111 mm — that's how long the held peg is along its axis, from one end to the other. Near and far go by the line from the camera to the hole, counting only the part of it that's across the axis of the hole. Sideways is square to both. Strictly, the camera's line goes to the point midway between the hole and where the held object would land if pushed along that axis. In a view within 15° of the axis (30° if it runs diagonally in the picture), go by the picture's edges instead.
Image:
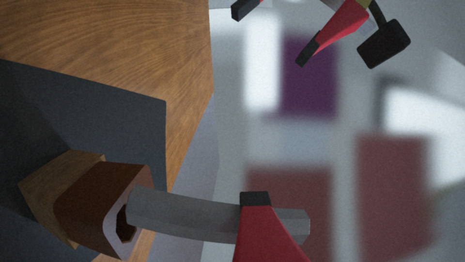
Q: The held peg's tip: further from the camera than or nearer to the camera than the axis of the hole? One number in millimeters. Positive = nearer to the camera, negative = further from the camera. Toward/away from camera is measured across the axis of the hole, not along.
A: 18.9
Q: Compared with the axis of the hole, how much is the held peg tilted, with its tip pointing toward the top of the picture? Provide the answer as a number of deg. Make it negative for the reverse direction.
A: 6
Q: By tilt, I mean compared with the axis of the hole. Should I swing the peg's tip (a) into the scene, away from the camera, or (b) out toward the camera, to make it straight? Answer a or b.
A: a
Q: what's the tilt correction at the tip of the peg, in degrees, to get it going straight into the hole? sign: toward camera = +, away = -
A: -13°
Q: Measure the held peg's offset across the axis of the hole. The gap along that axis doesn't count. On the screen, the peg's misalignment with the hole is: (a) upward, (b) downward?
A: (a) upward
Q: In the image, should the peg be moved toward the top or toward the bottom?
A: Bottom
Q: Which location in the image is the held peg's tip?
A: [132, 204]
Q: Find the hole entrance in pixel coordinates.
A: [127, 223]
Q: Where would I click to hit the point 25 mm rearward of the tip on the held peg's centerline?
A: [171, 214]
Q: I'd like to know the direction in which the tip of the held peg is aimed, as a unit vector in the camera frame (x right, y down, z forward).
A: [-0.97, -0.20, -0.14]
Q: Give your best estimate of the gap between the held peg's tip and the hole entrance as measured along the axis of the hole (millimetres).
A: 14.0
